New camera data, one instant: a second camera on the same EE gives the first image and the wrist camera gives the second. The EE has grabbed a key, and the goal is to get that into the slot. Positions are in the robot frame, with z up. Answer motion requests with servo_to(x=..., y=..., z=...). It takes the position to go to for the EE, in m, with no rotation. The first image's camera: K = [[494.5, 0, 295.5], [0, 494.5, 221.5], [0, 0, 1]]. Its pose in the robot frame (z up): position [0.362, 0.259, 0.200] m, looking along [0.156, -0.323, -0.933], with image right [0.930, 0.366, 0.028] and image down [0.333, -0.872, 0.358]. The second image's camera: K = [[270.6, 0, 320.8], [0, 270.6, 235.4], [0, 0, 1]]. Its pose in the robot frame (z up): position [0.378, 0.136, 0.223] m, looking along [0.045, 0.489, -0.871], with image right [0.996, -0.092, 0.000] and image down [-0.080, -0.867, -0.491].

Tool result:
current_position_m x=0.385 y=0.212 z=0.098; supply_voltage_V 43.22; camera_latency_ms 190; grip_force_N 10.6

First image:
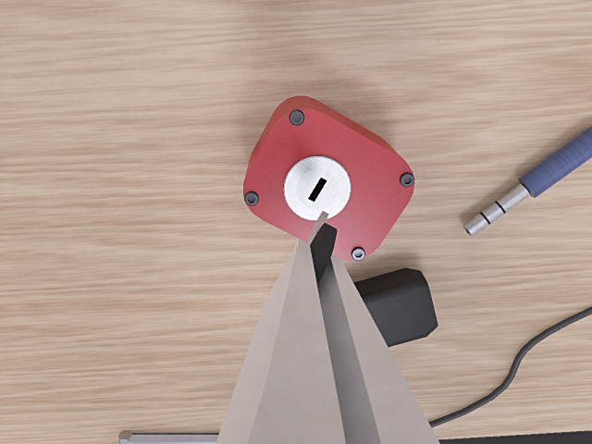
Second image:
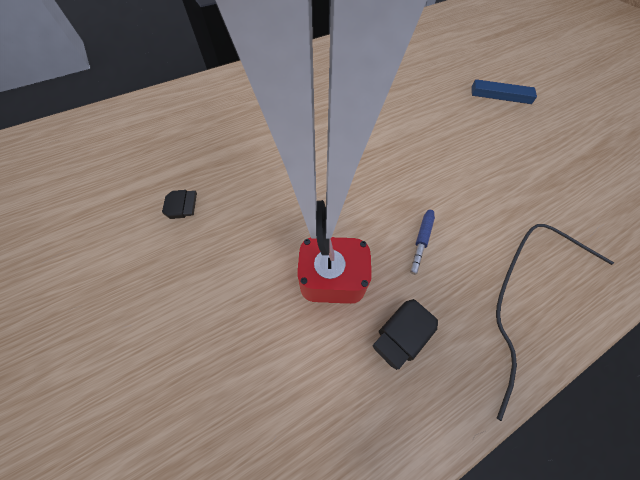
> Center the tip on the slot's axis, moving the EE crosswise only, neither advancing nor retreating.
servo_to(x=0.384, y=0.215, z=0.098)
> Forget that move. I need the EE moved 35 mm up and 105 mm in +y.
servo_to(x=0.385, y=0.317, z=0.133)
